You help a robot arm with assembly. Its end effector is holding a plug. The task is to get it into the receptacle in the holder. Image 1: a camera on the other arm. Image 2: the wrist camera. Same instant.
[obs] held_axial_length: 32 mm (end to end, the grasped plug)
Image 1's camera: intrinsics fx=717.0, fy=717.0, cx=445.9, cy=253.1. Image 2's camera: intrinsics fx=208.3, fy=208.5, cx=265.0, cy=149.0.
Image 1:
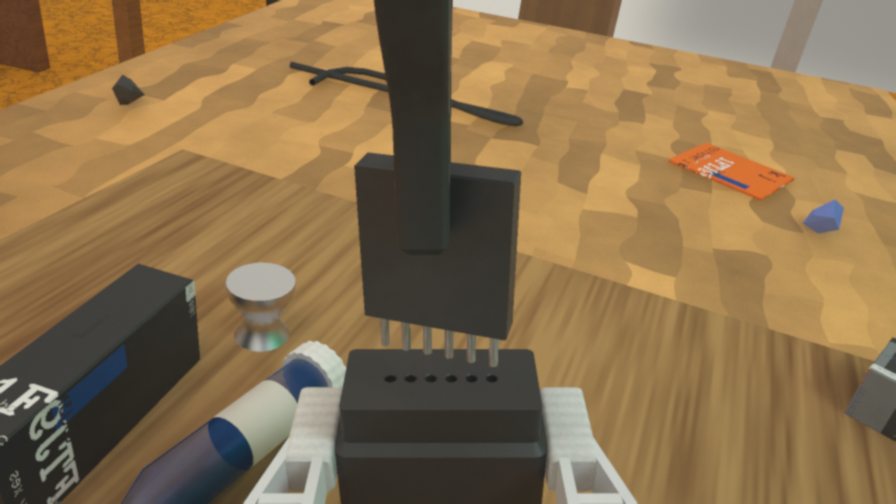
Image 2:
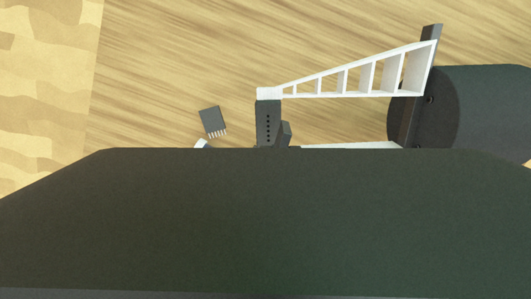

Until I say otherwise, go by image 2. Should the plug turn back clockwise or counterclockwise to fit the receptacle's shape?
counterclockwise

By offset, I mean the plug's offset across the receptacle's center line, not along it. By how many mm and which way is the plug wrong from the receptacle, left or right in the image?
7.6 mm right

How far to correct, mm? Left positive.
7.6 mm

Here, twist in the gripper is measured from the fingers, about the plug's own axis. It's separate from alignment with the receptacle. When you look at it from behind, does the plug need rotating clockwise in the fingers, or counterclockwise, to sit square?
counterclockwise
